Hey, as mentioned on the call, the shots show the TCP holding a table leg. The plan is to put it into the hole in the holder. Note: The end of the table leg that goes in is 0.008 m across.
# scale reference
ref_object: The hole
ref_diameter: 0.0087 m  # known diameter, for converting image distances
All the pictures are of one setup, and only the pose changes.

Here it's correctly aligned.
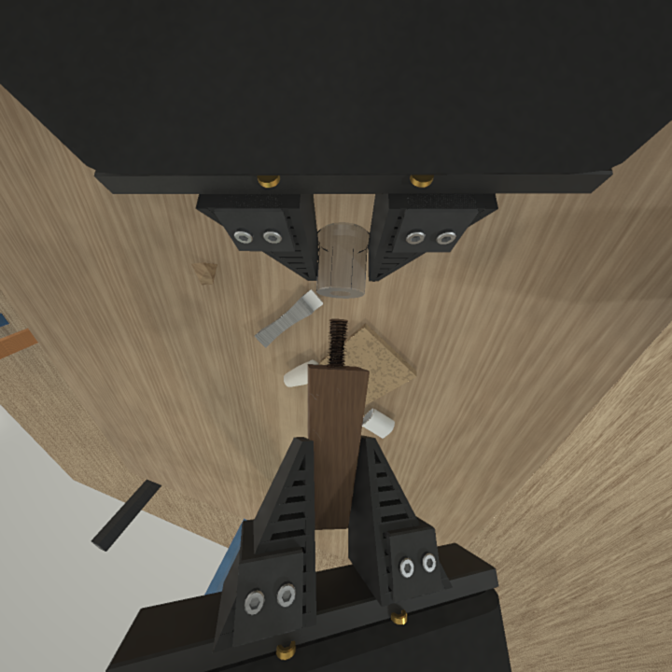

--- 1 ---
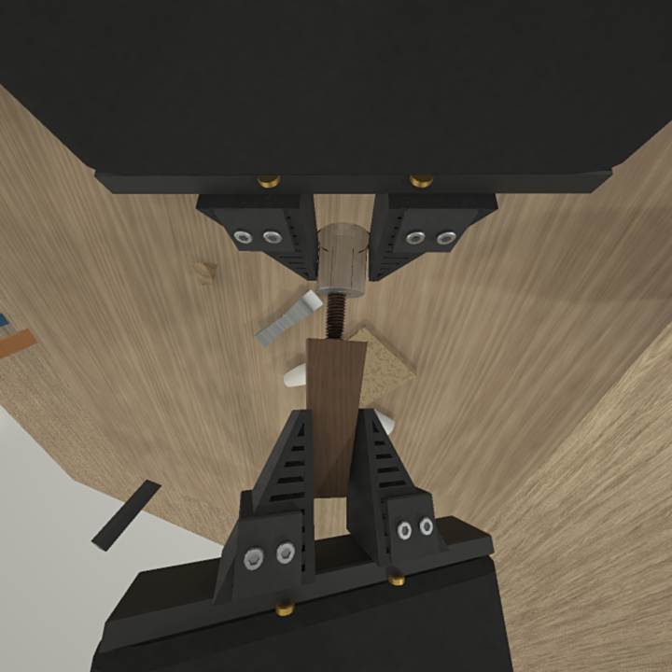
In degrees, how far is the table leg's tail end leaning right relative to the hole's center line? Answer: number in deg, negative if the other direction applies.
0

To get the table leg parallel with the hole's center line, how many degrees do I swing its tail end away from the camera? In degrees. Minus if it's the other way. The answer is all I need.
0

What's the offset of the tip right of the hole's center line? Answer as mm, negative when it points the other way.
-1.4
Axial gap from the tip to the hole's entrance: 0.2 mm

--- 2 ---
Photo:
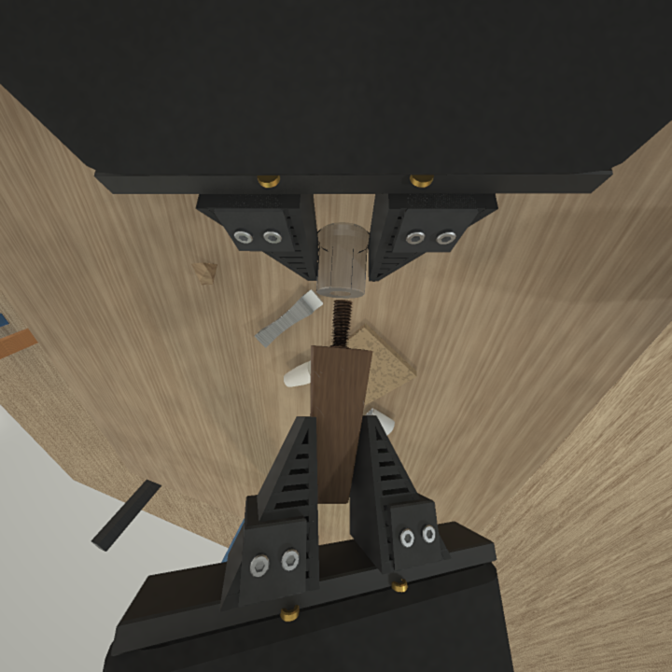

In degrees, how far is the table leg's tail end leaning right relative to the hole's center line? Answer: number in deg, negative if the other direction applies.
-1

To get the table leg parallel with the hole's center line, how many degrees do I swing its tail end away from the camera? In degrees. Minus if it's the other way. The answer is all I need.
-1

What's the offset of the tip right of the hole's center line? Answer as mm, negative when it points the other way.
1.3
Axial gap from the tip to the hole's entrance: 2.9 mm

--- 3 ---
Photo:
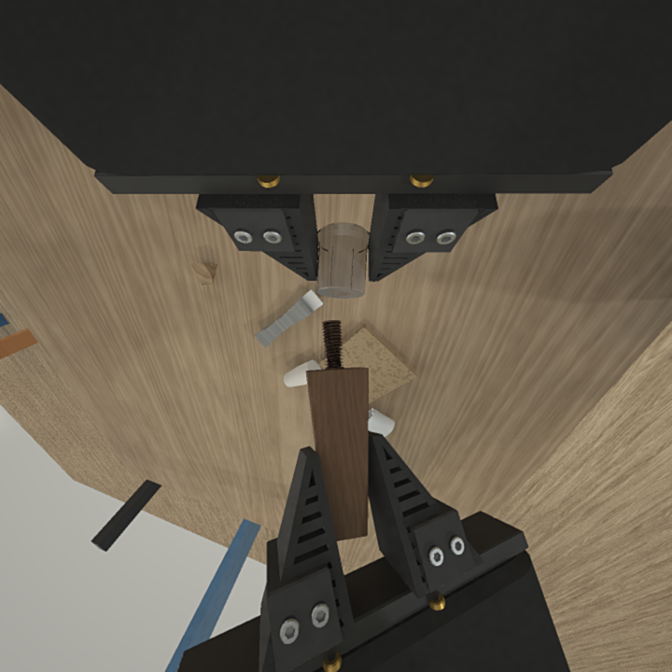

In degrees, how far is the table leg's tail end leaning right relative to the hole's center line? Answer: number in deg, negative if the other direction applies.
7

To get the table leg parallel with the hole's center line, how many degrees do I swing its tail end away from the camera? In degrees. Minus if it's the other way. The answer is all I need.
3

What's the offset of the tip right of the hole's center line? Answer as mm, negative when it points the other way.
-2.9
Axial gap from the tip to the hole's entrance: 11.6 mm

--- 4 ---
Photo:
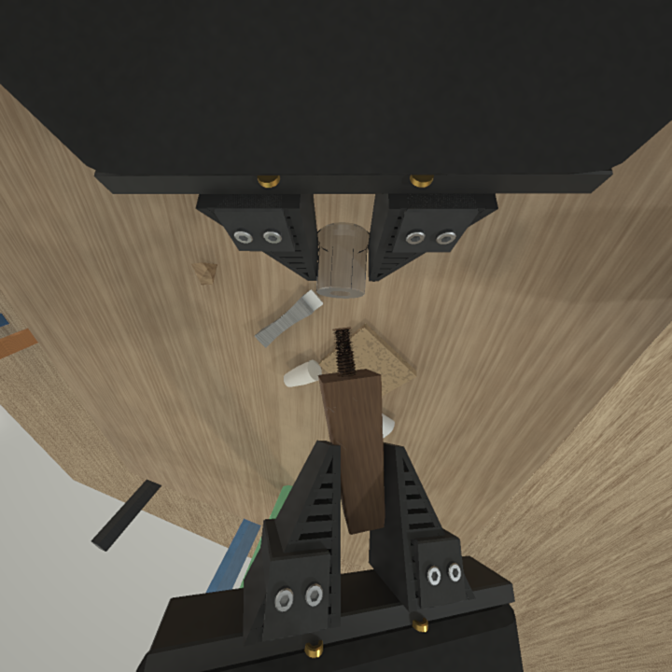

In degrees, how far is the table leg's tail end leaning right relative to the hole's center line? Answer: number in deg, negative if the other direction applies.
10

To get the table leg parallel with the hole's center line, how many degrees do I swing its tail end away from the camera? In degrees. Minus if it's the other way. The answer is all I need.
-3

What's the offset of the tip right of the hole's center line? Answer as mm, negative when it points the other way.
1.4
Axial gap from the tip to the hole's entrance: 14.0 mm

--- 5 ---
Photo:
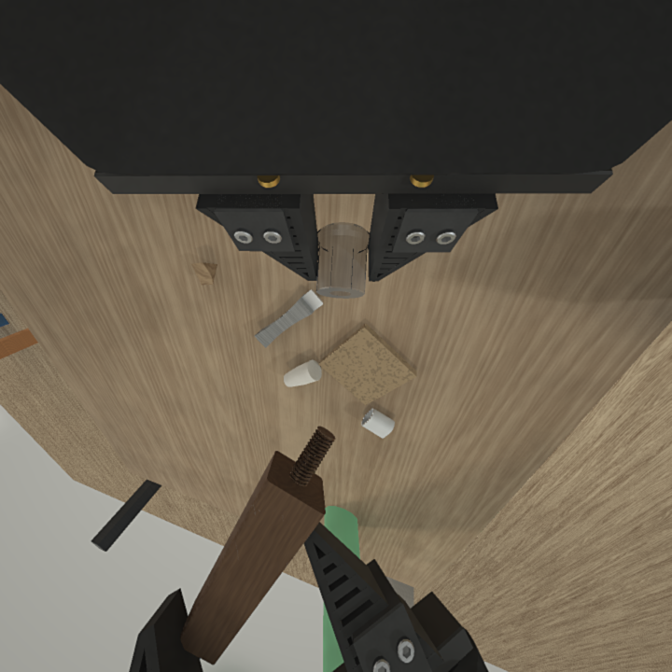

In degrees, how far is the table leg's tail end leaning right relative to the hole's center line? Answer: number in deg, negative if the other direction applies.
-29

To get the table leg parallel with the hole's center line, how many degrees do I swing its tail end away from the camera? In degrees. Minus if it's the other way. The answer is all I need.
2

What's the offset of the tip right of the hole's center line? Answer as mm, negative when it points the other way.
-2.0
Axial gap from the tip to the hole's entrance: 52.7 mm

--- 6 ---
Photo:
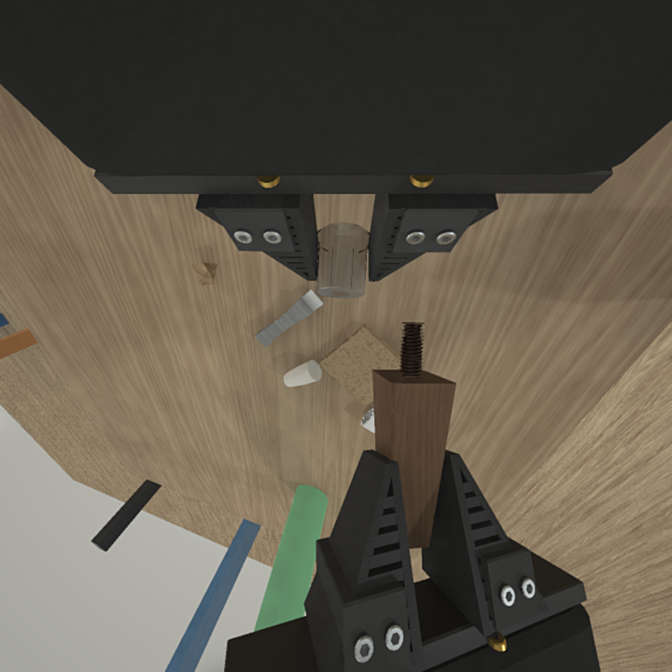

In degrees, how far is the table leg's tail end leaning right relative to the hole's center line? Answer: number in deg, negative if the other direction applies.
0

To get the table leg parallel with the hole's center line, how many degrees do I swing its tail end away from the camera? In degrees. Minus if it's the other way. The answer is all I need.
-6

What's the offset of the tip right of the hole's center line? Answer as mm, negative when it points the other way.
27.6
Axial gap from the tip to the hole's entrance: 11.4 mm
